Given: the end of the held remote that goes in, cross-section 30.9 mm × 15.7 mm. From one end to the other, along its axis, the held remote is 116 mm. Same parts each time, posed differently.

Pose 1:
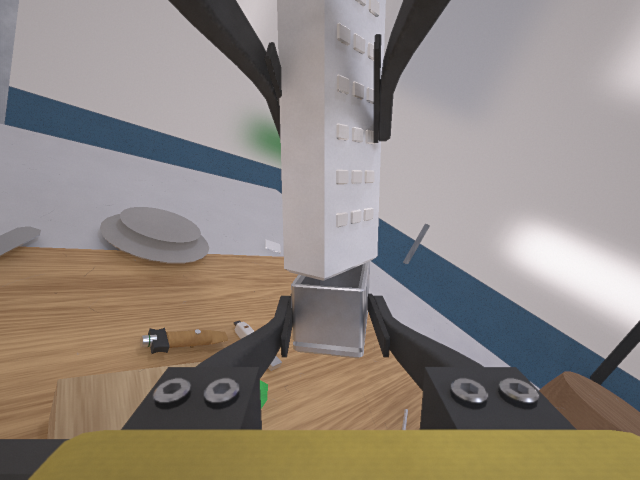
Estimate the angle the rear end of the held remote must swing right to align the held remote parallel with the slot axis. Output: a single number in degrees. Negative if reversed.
0

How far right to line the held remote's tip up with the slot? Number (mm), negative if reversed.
0.7

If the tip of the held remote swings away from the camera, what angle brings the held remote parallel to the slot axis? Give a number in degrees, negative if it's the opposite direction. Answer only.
3

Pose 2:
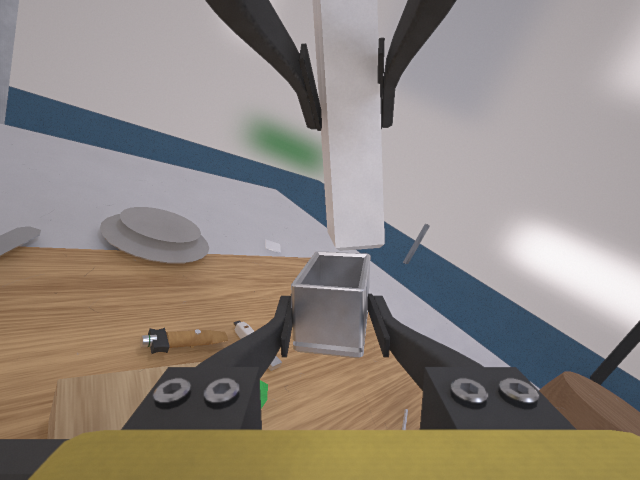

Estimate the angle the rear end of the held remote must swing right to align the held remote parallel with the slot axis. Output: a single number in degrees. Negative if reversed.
4

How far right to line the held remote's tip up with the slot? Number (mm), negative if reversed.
-5.9

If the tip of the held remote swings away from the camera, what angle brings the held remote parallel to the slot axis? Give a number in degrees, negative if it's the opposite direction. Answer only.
3

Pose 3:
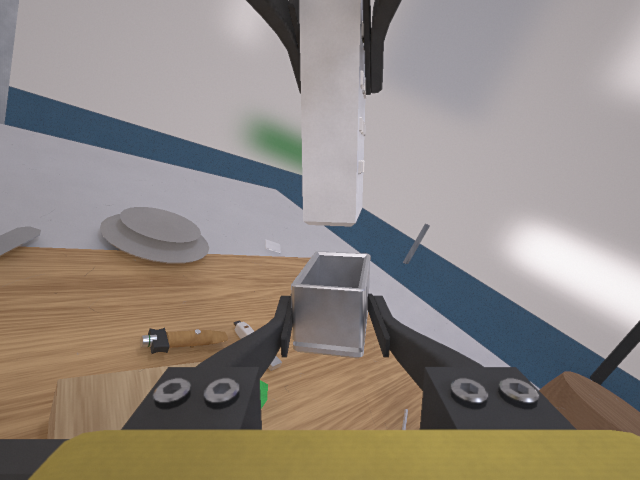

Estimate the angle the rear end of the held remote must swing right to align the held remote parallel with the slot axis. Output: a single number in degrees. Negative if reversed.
0

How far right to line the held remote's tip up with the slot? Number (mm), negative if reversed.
0.0

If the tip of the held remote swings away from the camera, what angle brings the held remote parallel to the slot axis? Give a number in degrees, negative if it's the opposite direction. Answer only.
0

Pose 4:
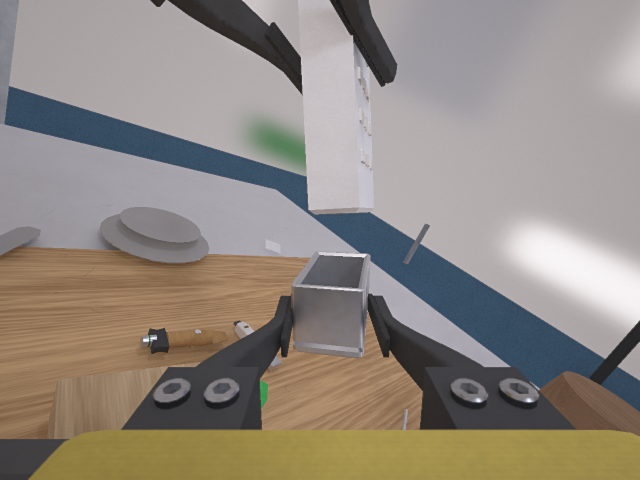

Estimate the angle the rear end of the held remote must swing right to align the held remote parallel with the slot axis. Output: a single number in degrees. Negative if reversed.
3

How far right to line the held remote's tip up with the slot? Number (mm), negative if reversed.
-3.0

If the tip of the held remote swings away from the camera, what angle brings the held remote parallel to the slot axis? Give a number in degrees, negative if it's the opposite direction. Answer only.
10

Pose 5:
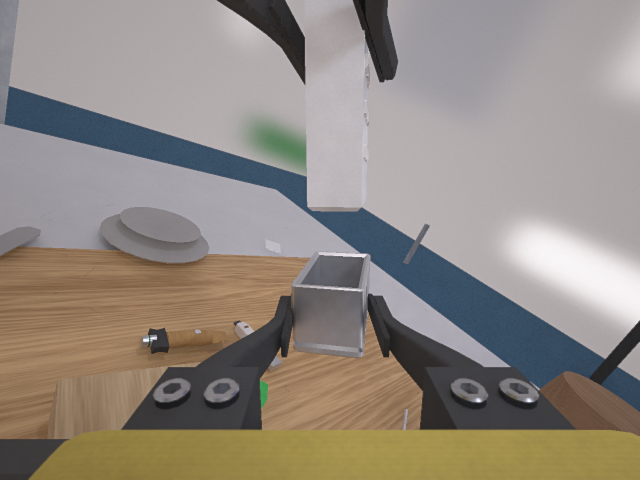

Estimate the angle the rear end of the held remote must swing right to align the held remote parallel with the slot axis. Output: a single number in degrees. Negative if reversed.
0

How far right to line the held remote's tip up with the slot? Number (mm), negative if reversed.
-1.4

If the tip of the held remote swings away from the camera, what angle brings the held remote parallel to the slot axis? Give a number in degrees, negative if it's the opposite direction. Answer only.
3

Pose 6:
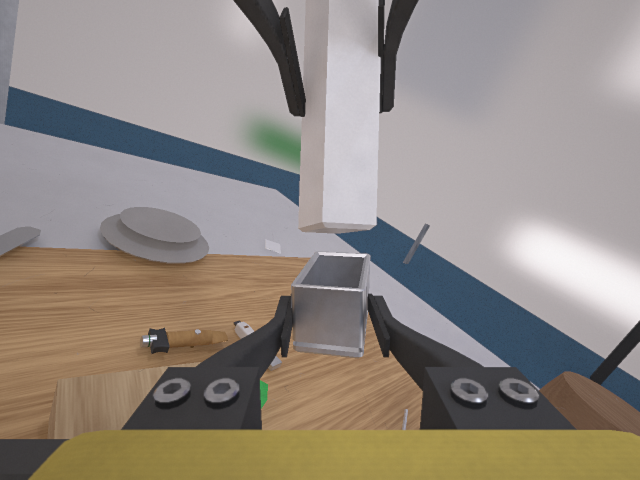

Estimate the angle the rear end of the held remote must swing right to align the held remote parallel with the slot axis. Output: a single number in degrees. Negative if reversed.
-1

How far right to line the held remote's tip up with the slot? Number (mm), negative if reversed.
1.3

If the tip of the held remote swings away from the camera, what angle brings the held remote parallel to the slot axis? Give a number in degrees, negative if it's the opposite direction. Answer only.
16

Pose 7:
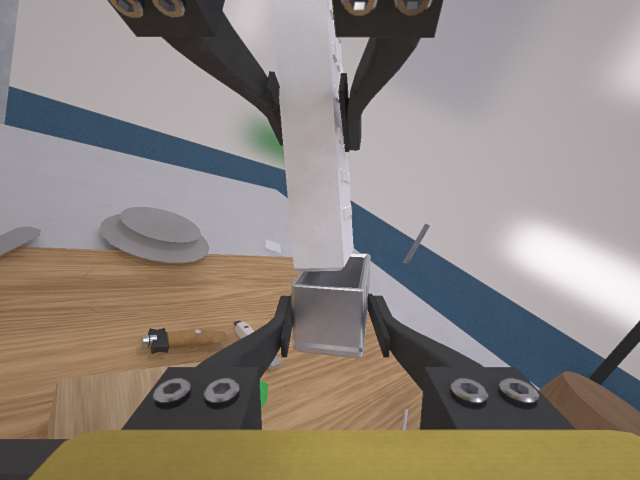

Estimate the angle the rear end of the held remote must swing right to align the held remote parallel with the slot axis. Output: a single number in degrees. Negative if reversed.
4

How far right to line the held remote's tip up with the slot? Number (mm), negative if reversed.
2.9

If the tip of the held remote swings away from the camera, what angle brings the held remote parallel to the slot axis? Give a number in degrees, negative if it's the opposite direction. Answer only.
7

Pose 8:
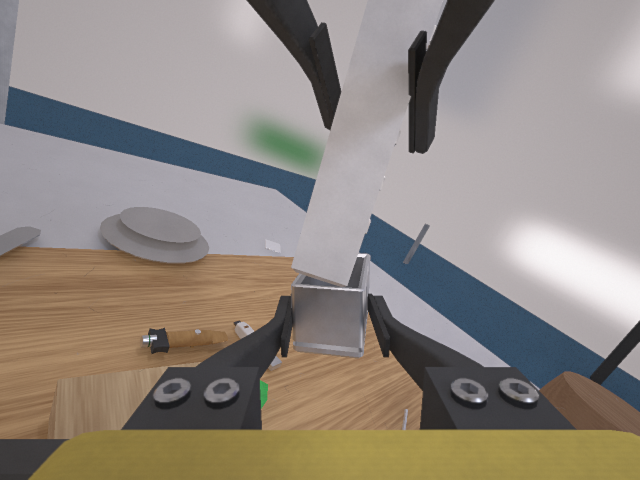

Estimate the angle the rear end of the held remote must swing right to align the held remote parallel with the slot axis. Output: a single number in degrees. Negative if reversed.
-17

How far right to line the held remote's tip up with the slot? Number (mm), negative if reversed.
3.7

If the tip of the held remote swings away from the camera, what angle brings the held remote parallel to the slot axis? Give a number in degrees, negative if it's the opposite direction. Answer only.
1
